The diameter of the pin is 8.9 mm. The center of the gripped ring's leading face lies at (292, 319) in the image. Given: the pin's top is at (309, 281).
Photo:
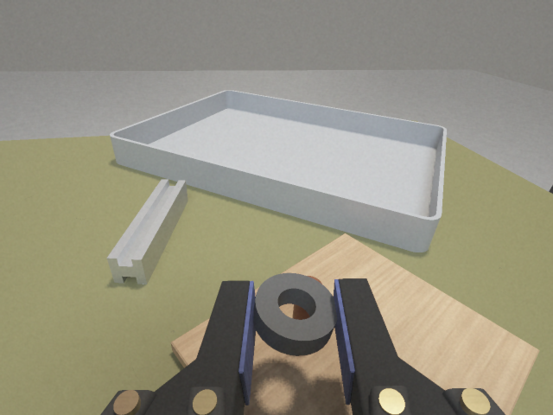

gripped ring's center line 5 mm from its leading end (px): (295, 307)
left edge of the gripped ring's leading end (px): (253, 309)
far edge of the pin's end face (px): (310, 275)
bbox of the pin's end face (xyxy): [301, 275, 318, 288]
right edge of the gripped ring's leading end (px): (332, 328)
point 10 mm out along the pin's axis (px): (313, 258)
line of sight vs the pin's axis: 45°
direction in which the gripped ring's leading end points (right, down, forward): [-0.16, 0.83, 0.53]
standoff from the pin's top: 1 mm
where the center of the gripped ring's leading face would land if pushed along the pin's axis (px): (292, 322)
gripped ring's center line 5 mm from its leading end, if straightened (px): (293, 307)
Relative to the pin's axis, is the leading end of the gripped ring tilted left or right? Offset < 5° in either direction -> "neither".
left
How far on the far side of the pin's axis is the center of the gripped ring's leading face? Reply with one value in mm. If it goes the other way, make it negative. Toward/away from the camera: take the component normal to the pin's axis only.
-17
